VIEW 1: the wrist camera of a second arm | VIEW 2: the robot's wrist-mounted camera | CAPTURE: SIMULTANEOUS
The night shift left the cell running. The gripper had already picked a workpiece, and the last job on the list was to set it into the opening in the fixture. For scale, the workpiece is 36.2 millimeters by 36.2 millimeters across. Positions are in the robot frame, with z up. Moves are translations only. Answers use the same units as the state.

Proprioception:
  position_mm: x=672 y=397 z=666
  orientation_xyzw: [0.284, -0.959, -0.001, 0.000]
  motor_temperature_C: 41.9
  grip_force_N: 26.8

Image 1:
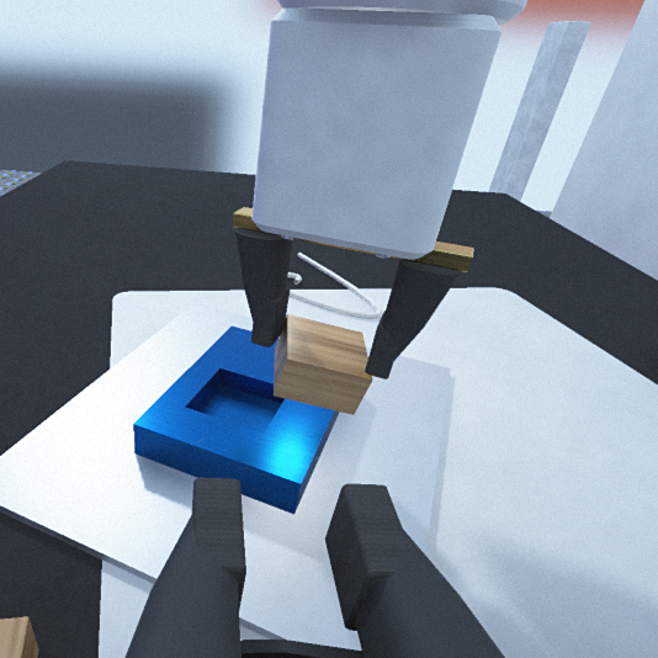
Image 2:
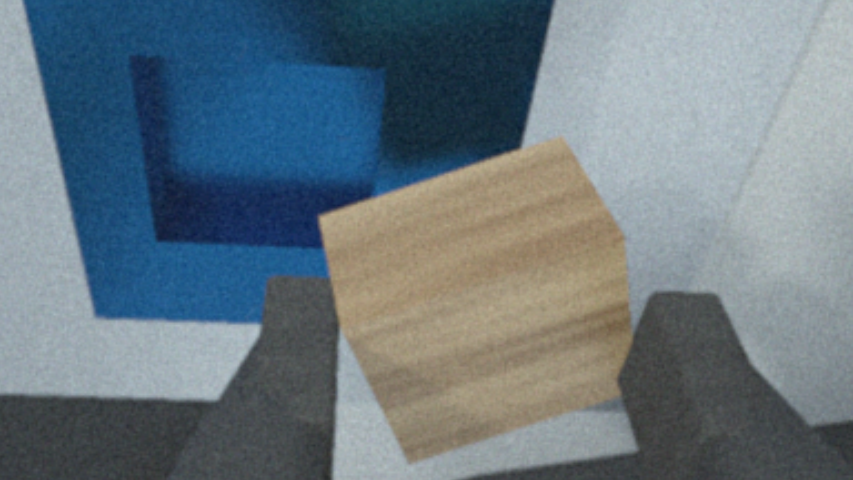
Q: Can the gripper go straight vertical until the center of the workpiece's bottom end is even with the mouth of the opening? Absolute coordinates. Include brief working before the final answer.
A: Now at x=672 y=397 z=666
Move by x=0 y=0 z=-22
x: 672 + 0 = 672
y: 397 + 0 = 397
z: 666 - 22 = 644
Answer: x=672 y=397 z=644
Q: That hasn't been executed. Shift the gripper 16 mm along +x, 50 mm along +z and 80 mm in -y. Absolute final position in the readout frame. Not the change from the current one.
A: x=688 y=317 z=716
